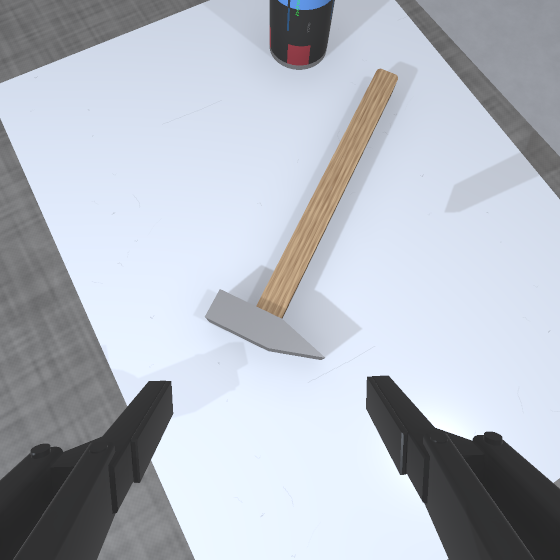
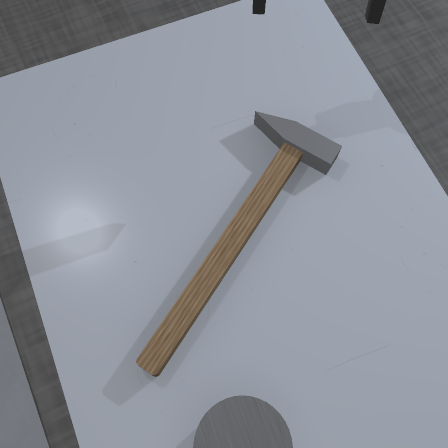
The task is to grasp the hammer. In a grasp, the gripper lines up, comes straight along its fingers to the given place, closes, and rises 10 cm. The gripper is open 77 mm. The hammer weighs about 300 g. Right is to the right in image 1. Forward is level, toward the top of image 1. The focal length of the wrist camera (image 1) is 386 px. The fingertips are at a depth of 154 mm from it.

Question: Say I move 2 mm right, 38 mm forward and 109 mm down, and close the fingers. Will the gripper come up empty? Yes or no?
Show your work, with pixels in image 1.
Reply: Open fingertips: (218, 337) and (328, 334)
Their height above the table: 15 mm
Way in: clear.
The fingers overlap it by 11 mm from their tips.
Width at the pads: 53 mm
Once gripped, the pads press on it about 15° from head-on.
Weight: about 300 g
Center of mass: (270, 303)
The pads can hold that.
Answer: No
